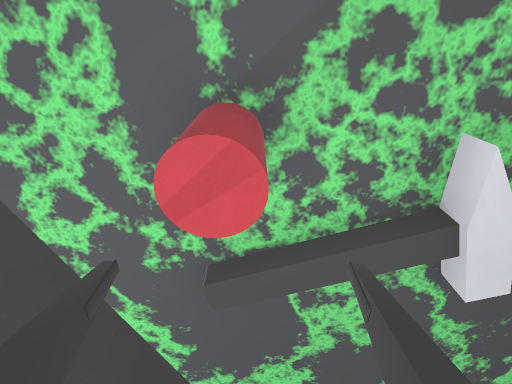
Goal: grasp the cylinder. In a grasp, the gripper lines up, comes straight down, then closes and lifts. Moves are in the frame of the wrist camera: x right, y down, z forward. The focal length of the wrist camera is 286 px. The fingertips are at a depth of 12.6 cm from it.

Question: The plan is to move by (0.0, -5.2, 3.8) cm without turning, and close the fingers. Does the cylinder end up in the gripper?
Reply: Yes.

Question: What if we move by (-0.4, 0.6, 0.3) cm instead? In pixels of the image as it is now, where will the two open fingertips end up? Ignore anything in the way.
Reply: (112, 277) and (336, 279)

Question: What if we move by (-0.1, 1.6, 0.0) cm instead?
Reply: (117, 301) and (346, 303)

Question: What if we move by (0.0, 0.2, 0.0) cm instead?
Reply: (118, 269) and (347, 271)

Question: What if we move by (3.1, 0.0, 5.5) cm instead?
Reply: (209, 243) and (369, 244)

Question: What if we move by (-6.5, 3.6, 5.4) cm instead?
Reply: (57, 300) and (217, 301)

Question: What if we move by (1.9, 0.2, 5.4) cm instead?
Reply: (189, 245) and (350, 247)

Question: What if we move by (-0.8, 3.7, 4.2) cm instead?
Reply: (138, 309) and (310, 311)
